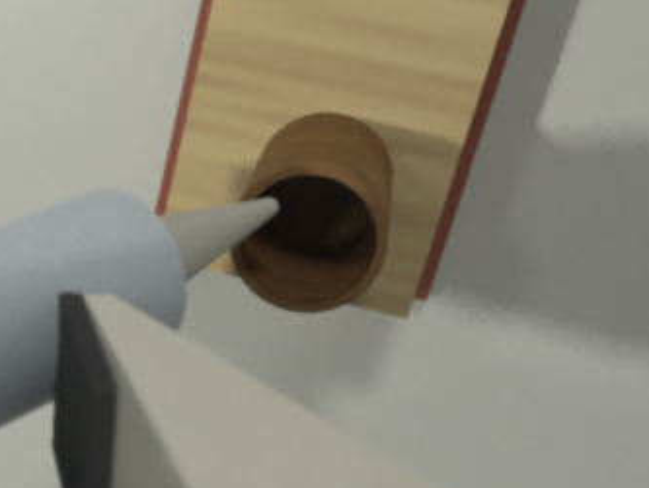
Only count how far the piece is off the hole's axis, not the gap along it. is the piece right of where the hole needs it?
no

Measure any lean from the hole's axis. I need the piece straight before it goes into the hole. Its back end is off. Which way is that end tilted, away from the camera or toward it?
Away from the camera.

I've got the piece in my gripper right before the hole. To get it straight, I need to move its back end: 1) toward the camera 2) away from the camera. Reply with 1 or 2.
1

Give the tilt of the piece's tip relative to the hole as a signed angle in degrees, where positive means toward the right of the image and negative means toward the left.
+29°

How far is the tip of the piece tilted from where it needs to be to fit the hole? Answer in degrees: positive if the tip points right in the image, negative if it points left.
+29°

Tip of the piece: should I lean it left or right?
Left.

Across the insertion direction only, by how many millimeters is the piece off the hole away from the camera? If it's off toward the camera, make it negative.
-5.0 mm
